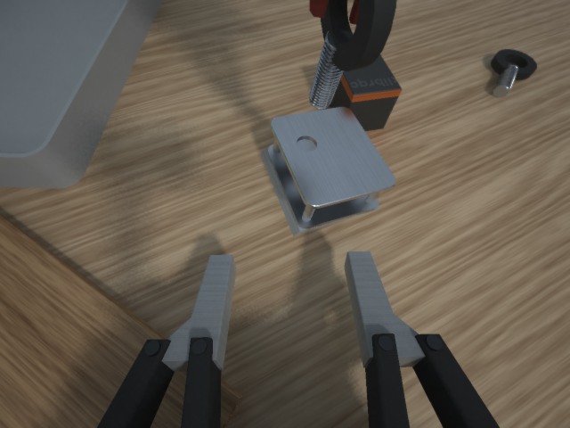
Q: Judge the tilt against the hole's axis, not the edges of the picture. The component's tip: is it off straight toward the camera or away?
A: Away, by 16°.
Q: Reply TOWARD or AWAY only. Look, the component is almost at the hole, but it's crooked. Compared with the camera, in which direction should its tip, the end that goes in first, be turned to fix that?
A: TOWARD
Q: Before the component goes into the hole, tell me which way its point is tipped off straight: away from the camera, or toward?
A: Away
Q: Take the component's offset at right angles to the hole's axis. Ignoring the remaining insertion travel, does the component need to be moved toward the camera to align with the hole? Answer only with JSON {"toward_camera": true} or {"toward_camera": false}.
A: {"toward_camera": false}
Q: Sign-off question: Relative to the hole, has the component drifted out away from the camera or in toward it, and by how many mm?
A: In toward the camera, 2.9 mm
